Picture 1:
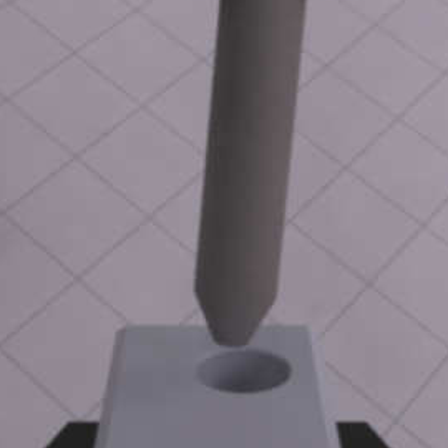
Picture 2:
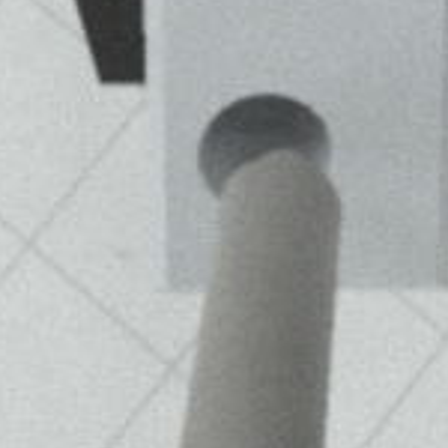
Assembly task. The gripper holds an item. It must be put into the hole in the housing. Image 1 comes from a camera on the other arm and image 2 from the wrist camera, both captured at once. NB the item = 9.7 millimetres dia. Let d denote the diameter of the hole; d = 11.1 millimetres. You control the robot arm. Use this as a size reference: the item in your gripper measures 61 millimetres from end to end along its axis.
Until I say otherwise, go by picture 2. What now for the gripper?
Tilt the item's rear end 5° right and 4° towards the camera, pivoting on its tip. Move the item 1 mm left and 1 mm away from the camera. Then slide it straight in.
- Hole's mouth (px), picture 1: (242, 369)
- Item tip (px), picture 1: (230, 340)
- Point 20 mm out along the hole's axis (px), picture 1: (243, 207)
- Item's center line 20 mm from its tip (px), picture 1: (246, 173)
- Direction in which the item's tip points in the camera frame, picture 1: [-0.09, 0.99, 0.15]
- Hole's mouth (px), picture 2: (266, 156)
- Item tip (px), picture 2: (285, 170)
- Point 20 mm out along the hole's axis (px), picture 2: (272, 276)
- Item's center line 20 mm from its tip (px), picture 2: (268, 314)
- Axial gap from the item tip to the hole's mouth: 4 mm
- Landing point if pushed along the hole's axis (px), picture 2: (283, 149)
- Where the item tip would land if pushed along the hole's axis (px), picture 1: (230, 371)
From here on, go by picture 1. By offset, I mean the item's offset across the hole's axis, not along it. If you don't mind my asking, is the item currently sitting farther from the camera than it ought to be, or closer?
closer
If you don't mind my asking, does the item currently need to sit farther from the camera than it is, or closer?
farther
